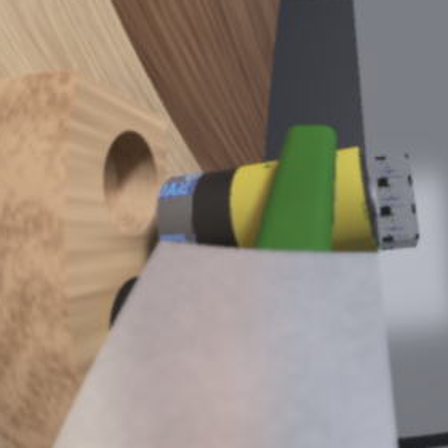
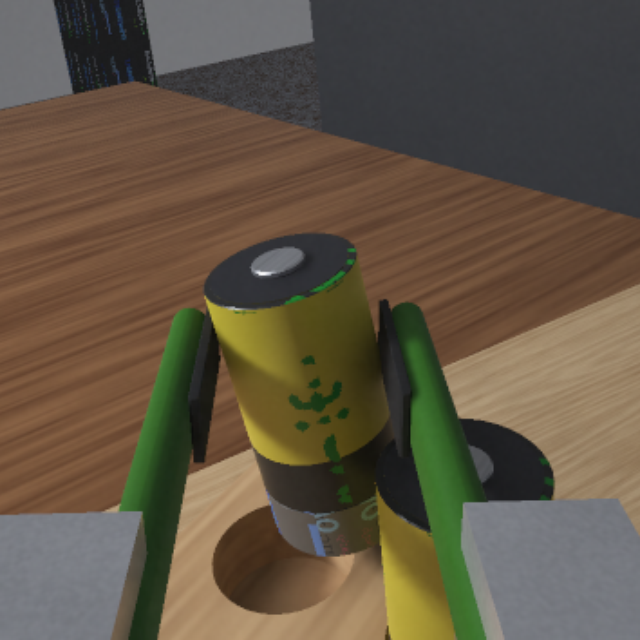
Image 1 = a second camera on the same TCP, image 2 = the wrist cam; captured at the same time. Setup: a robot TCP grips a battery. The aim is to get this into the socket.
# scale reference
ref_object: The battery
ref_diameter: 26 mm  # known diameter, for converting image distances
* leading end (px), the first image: (182, 224)
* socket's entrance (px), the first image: (133, 183)
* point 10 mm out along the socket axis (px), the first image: (165, 183)
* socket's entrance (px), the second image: (283, 553)
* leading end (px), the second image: (343, 502)
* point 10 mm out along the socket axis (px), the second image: (277, 512)
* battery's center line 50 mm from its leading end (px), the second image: (278, 266)
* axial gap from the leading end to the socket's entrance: 11 mm
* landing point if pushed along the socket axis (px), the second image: (348, 548)
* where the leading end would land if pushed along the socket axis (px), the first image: (146, 222)

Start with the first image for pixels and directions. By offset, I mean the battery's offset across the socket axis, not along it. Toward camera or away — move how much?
7 mm toward the camera.

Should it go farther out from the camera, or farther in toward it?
Farther in toward the camera, 7 mm.

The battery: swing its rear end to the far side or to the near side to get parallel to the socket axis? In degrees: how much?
far side, 4 deg

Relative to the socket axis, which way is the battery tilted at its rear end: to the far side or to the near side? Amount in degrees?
near side, 4 deg

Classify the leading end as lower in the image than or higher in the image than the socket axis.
lower

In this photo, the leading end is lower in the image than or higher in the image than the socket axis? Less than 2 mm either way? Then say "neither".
lower

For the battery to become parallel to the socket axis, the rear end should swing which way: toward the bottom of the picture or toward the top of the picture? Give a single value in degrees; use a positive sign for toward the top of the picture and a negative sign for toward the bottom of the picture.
-6

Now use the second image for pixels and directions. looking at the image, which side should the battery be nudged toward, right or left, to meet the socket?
left

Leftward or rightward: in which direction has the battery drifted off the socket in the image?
Rightward
